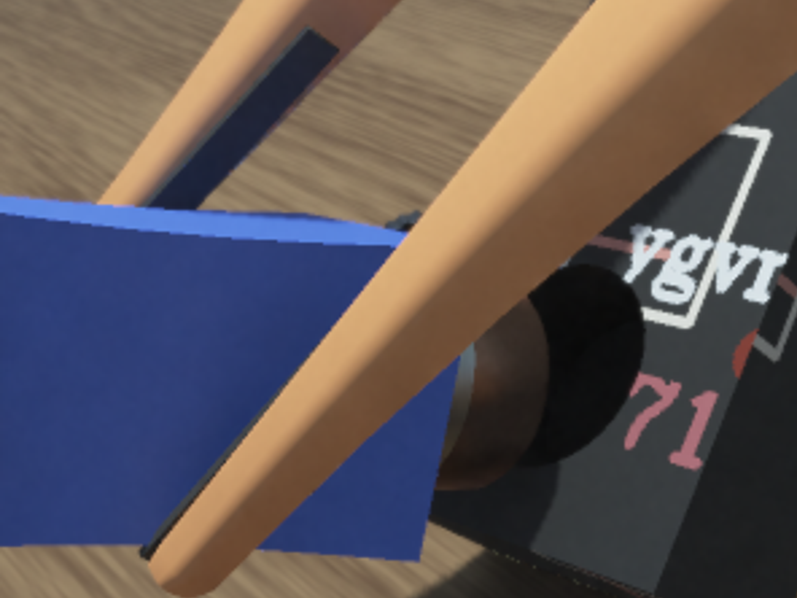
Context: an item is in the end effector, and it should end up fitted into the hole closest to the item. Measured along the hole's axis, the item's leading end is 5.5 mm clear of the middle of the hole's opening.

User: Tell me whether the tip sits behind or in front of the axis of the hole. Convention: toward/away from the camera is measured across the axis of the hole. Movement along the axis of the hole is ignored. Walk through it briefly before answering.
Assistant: Tip at (481, 380), hole at (554, 362)
Gap along the axis ≈ 5.5 mm
Pushed straight in, it lands at (512, 399)
Its miss has a component of 15.4 px away from the viewer
Scale that way ≈ 6.81 px/mm
Offset = 15.4 / 6.81 = 2.3 mm
=> Behind

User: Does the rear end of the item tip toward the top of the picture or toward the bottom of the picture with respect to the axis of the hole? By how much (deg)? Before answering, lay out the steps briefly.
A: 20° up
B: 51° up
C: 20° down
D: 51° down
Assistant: Tip at (481, 380)
30 mm back along its center line: (220, 367)
If it were straight, that would be at (284, 263)
The difference has a component of 123.6 px toward the bottom of the picture
At about 11.73 px/mm, that's 123.6 / 11.73 = 10.5 mm
Its rear end leans asin(10.5 / 30) = 20° that way, so its tip points toward the top of the picture
=> C

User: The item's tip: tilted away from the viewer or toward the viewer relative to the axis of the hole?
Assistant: Toward
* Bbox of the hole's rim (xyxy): [466, 264, 645, 466]
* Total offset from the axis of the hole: 5.9 mm
